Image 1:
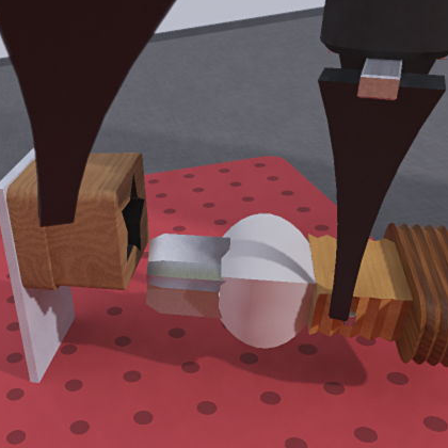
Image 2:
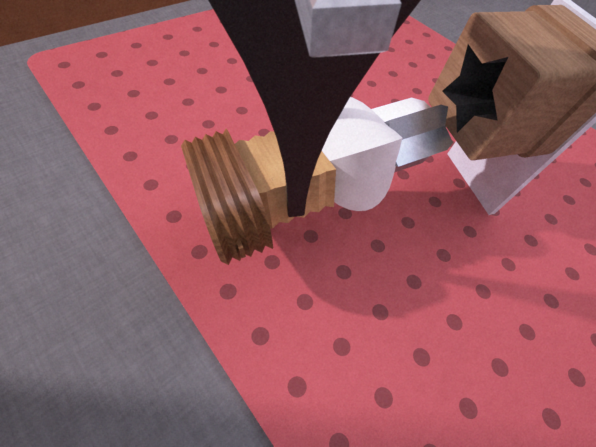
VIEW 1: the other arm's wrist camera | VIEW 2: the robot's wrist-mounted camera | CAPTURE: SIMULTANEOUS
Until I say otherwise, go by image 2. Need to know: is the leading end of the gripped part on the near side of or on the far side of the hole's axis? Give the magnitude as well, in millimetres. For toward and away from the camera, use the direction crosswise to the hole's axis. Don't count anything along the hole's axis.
16.6 mm to the far side
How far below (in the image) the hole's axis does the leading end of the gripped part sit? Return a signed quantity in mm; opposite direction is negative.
13.6
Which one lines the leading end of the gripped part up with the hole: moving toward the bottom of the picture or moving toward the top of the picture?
up
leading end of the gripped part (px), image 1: [148, 271]
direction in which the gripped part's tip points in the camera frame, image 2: [0.92, -0.33, 0.21]
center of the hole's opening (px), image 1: [133, 219]
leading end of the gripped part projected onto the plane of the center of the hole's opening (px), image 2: [443, 126]
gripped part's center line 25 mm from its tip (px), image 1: [213, 275]
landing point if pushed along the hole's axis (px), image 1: [136, 270]
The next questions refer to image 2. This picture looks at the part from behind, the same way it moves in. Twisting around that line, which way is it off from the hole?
Counterclockwise.
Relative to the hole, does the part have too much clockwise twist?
No.
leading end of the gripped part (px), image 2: [434, 127]
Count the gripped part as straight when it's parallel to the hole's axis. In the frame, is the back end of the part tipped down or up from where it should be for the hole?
down
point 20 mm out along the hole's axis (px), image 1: [185, 221]
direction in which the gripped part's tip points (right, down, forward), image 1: [-0.98, -0.05, 0.21]
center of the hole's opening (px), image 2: [472, 90]
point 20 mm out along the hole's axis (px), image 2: [430, 94]
